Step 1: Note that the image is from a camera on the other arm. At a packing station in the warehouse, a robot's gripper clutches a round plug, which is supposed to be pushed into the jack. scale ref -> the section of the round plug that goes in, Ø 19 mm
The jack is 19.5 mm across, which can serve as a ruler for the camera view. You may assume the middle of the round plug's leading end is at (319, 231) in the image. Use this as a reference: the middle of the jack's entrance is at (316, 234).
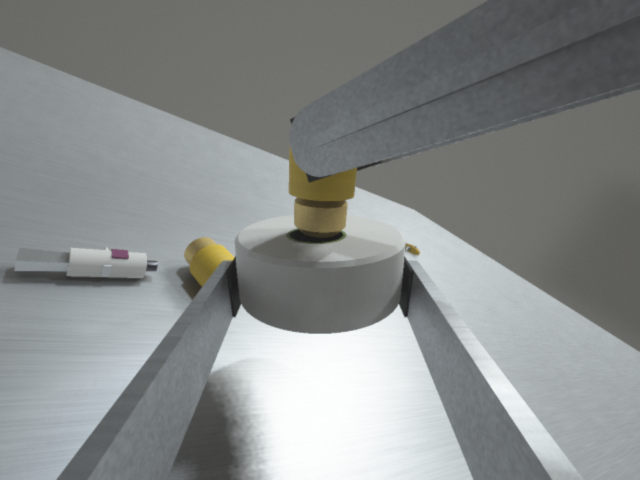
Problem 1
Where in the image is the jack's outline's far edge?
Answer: (316, 227)
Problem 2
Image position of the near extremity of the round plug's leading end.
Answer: (319, 237)
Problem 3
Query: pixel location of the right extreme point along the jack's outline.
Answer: (343, 234)
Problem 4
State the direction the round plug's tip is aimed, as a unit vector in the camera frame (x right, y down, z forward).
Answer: [-0.05, 0.94, 0.35]
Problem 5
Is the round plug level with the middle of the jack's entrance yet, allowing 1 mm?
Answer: Yes
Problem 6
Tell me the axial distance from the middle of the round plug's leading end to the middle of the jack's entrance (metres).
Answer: 0.0005 m
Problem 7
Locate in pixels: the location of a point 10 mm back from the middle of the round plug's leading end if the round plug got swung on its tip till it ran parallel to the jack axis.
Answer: (319, 204)
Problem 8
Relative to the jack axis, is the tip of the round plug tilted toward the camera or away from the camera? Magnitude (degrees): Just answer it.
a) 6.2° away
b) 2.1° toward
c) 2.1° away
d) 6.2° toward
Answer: c
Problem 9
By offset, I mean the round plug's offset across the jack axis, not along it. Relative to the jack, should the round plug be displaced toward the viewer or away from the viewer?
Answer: Toward the viewer
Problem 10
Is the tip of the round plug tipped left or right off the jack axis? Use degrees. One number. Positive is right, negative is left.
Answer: -3.0
